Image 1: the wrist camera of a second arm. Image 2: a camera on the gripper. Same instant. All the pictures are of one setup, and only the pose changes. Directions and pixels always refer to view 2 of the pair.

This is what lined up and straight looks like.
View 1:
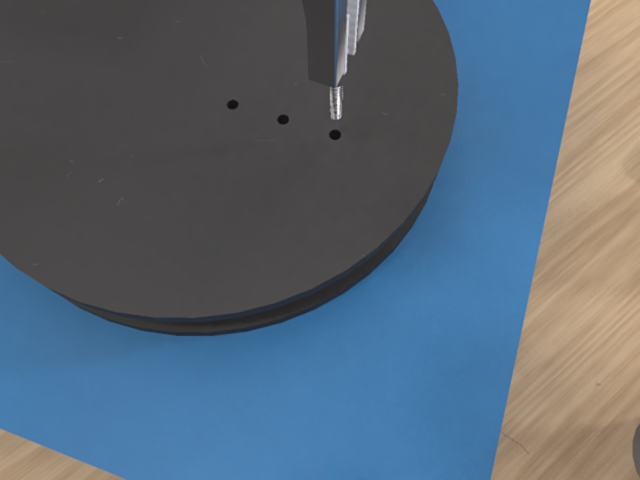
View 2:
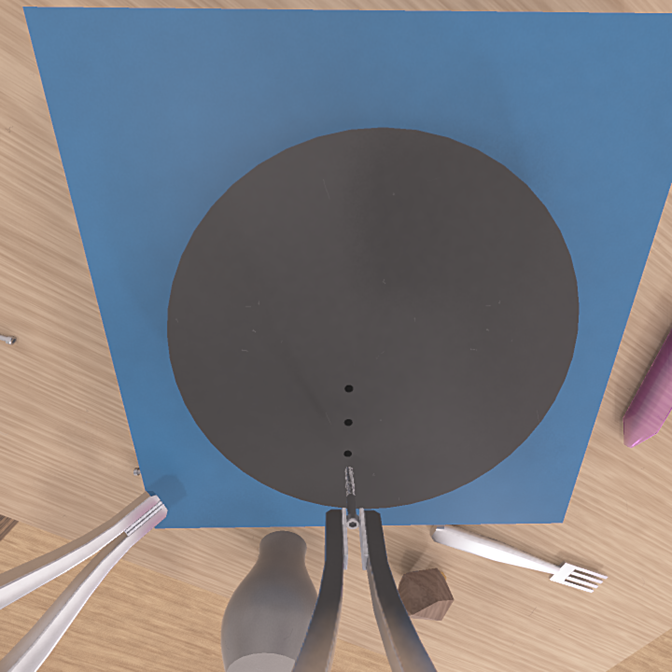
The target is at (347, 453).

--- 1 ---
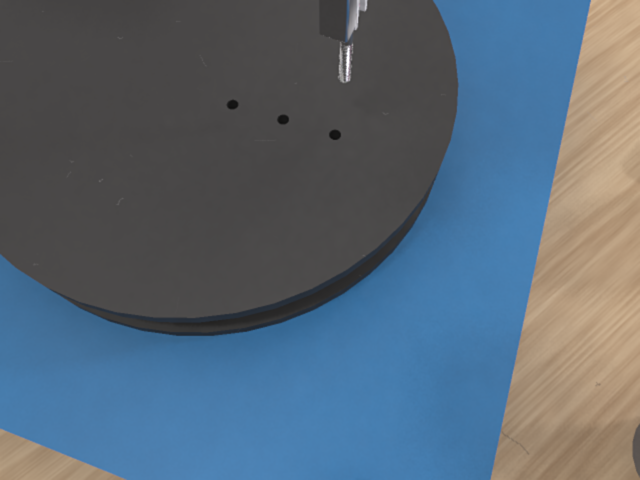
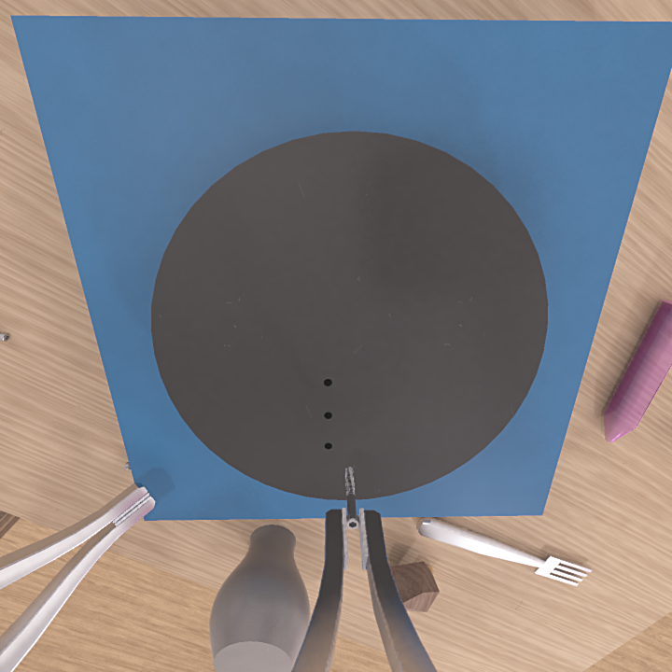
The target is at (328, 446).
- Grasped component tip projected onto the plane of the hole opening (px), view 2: (347, 445)

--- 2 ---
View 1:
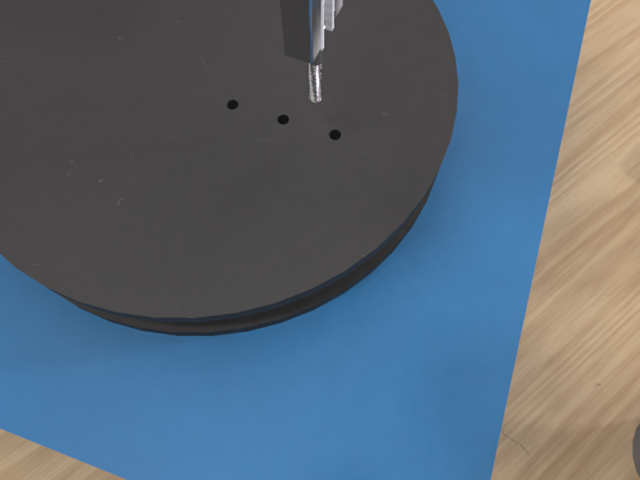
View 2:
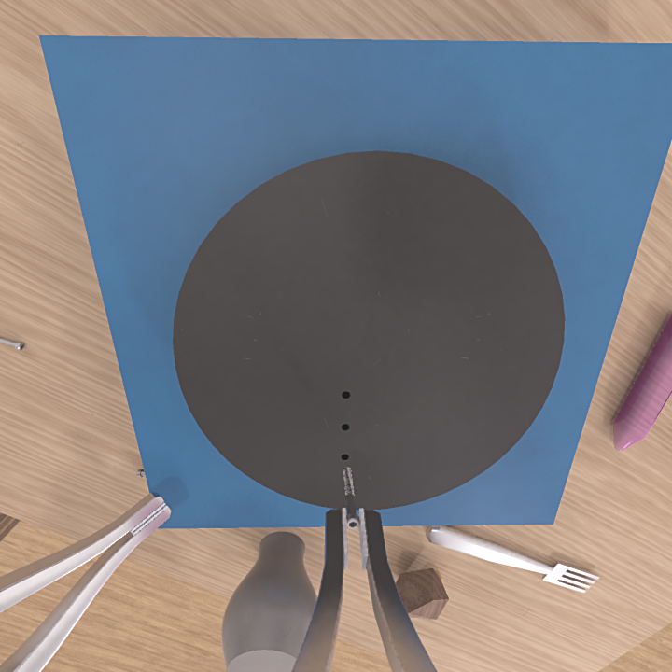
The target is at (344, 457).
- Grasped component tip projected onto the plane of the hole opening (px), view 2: (345, 446)
